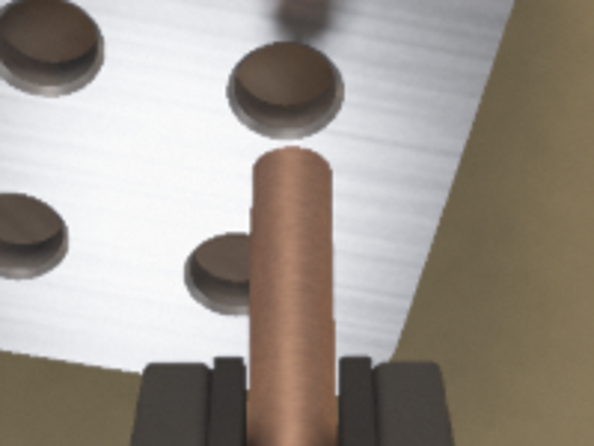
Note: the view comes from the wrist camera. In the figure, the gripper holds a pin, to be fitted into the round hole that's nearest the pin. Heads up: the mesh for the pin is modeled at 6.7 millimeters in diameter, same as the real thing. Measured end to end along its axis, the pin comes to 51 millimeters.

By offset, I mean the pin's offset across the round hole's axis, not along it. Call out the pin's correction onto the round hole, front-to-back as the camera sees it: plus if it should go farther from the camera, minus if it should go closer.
-0.7 mm

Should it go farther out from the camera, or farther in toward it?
Farther in toward the camera, 0.7 mm.

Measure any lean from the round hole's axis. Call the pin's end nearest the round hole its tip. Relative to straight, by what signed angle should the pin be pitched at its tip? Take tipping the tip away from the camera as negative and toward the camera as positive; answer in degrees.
-13°

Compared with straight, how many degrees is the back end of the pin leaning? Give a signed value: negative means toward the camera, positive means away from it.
+13°
